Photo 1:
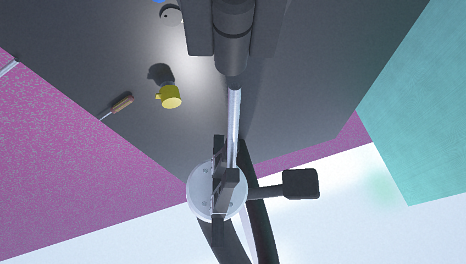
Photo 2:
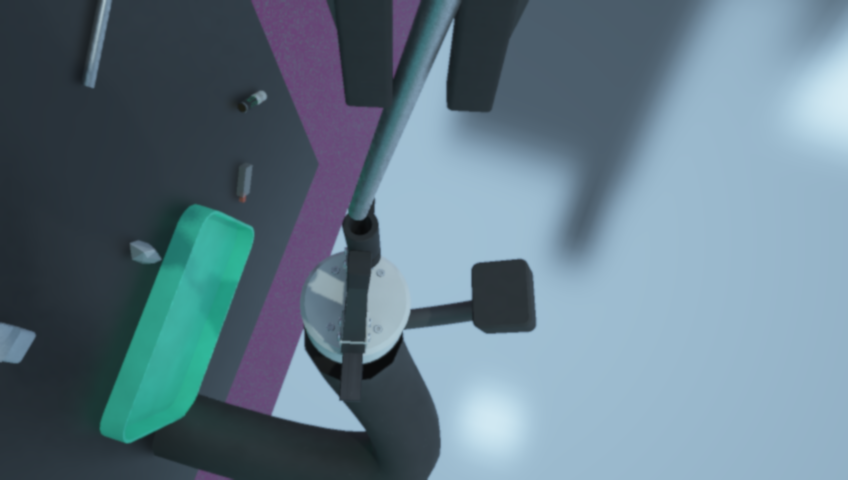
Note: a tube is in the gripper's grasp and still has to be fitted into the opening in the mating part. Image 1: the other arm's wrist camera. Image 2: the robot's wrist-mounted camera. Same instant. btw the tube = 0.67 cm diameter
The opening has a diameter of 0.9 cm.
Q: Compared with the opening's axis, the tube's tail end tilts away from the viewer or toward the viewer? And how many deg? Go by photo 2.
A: 3° toward

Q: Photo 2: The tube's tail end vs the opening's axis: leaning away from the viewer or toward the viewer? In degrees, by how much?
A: 3° toward

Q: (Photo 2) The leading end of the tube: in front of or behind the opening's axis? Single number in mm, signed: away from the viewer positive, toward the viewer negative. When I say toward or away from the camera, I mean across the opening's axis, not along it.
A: -2.6

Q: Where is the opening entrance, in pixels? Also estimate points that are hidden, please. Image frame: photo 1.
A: (230, 63)

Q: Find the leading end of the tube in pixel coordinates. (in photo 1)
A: (234, 85)

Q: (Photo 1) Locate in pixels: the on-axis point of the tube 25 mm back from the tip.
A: (233, 117)

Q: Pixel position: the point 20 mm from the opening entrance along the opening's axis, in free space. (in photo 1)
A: (229, 87)

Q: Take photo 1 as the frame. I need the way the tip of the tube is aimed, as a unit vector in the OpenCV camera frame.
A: [0.03, -0.58, -0.81]

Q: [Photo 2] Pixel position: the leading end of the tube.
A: (357, 211)

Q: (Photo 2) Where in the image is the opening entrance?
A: (360, 224)

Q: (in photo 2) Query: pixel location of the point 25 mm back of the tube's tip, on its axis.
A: (370, 177)

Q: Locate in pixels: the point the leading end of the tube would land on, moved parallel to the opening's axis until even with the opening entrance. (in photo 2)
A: (360, 230)

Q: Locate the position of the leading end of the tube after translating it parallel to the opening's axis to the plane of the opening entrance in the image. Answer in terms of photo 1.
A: (236, 63)

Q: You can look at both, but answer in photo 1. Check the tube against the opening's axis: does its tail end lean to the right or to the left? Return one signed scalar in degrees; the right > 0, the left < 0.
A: 1

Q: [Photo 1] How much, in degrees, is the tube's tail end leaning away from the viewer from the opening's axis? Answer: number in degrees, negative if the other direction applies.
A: -13

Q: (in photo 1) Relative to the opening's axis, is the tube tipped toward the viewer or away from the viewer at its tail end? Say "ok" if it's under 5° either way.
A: toward
